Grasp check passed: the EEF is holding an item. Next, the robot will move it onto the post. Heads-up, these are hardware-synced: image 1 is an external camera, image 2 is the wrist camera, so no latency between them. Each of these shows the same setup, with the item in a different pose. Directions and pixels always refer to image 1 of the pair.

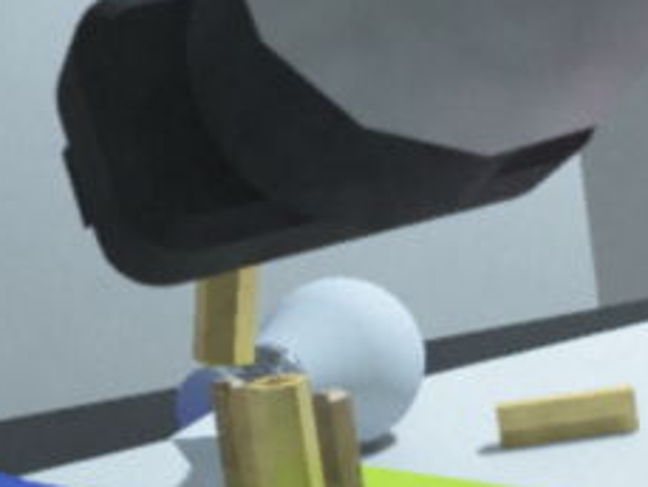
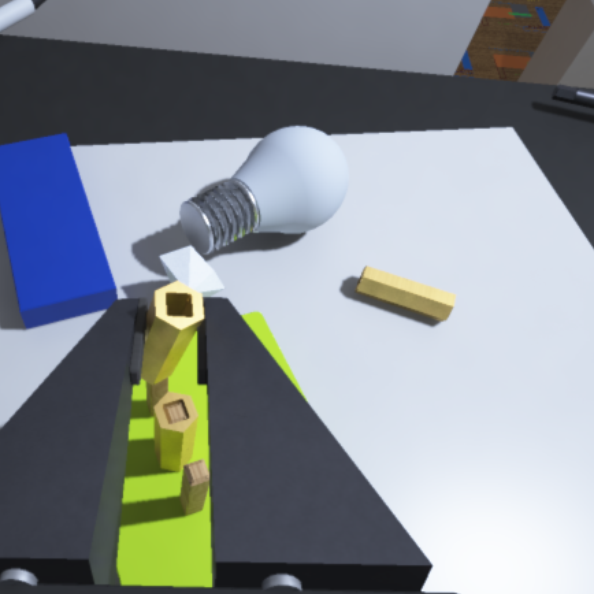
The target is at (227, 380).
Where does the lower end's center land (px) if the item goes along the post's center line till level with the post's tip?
(226, 384)

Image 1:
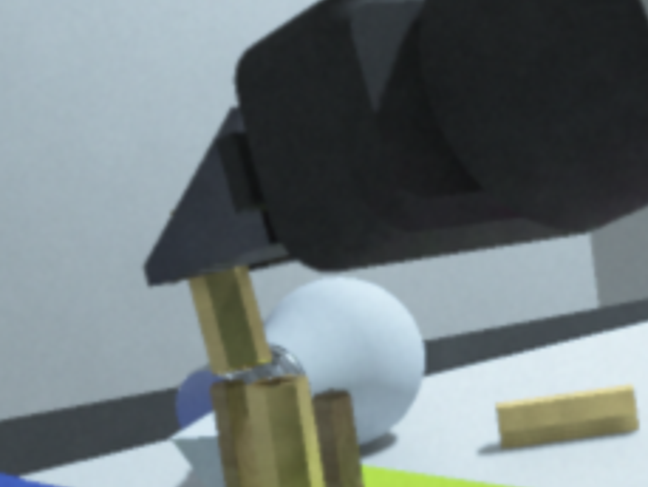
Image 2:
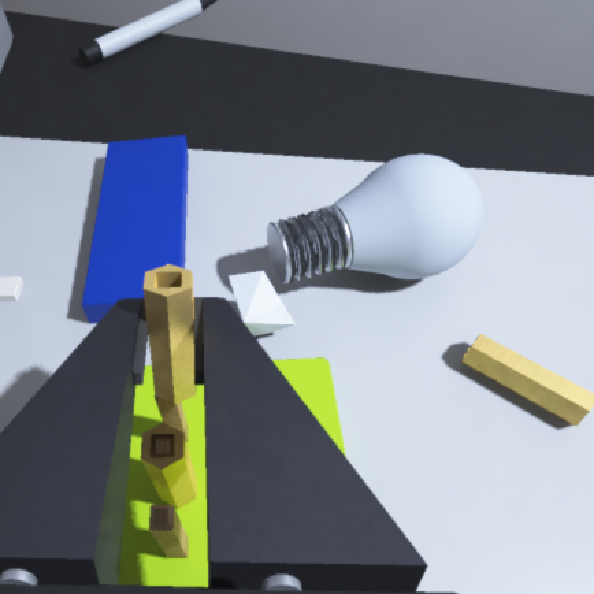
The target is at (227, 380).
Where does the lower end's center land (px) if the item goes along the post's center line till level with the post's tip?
(244, 376)

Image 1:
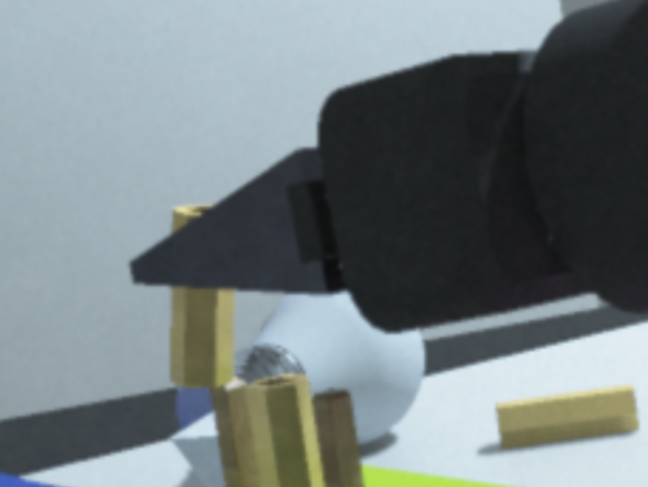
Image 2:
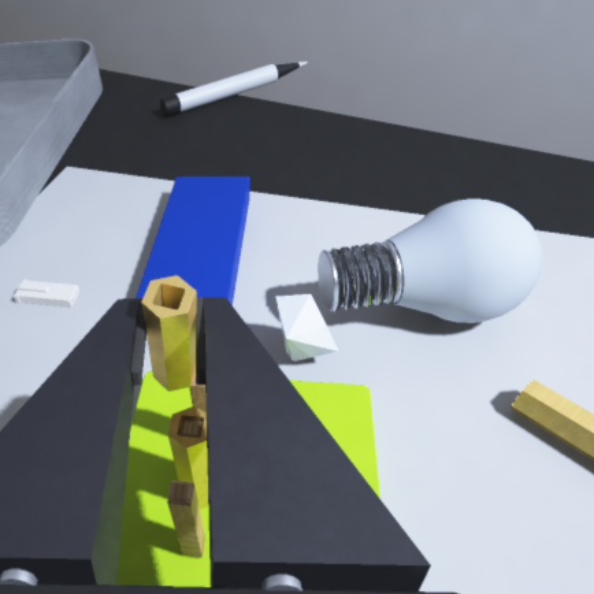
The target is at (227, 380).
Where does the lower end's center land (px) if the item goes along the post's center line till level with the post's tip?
(202, 388)

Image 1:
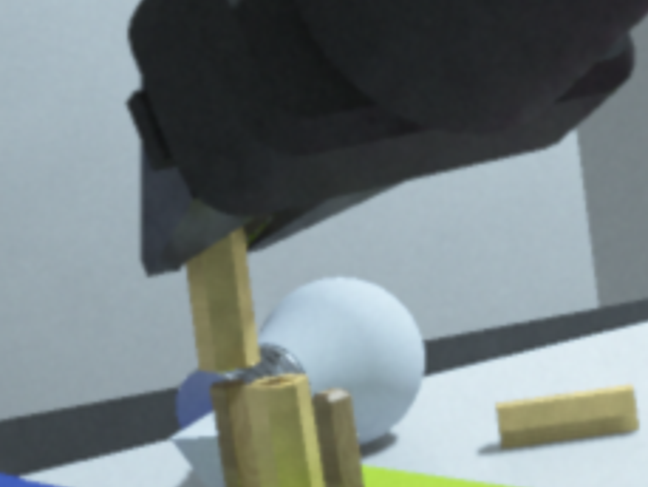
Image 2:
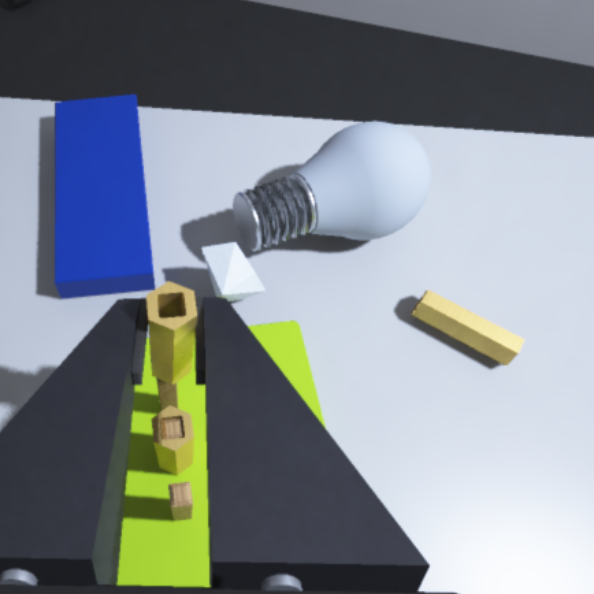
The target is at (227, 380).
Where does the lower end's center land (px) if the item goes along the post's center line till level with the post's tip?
(231, 378)

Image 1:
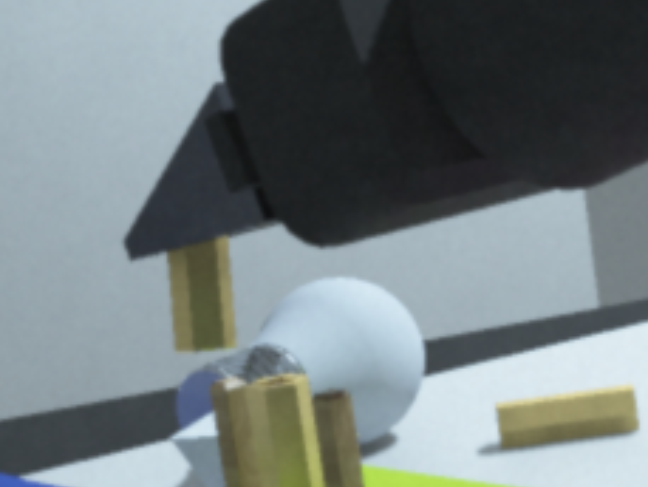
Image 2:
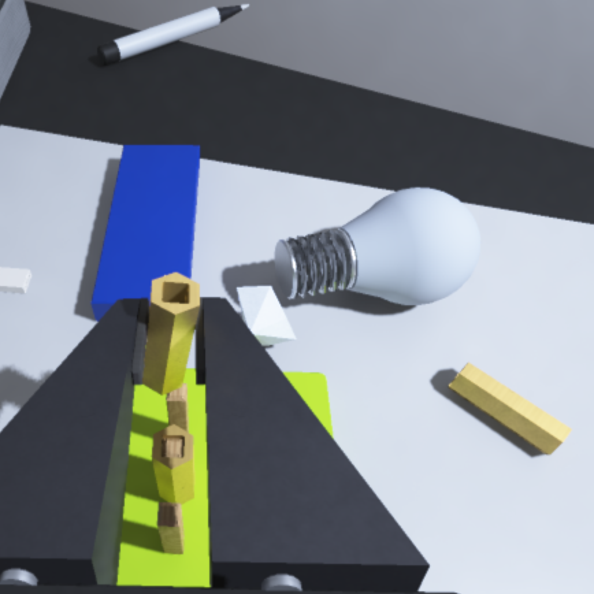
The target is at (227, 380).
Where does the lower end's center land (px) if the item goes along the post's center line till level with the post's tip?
(211, 384)

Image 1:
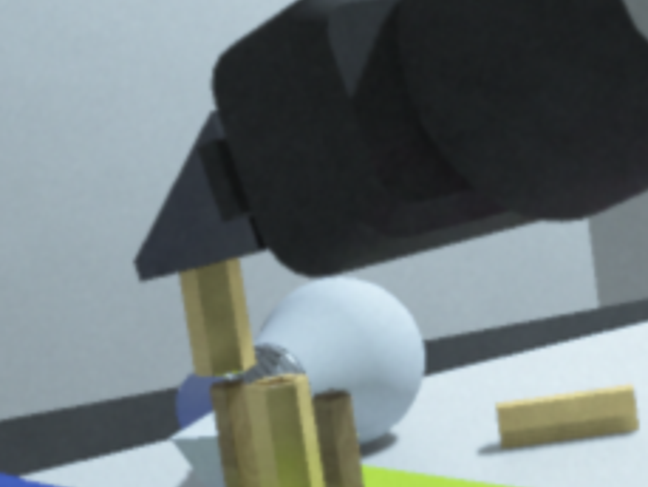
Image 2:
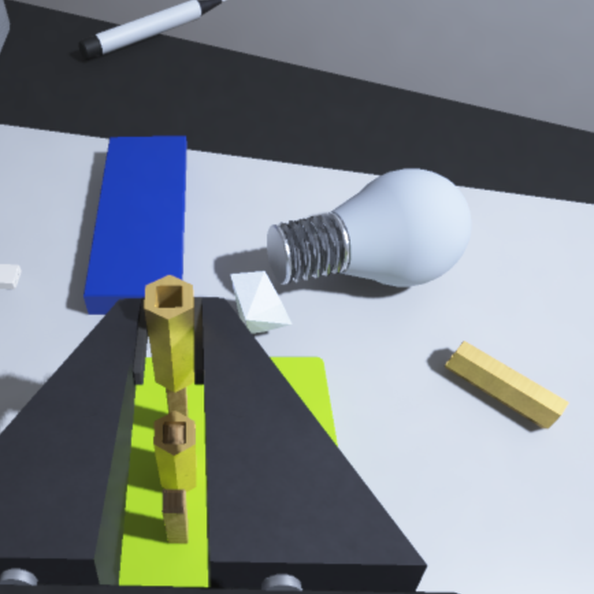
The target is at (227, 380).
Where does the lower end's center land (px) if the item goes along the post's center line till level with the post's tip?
(227, 380)
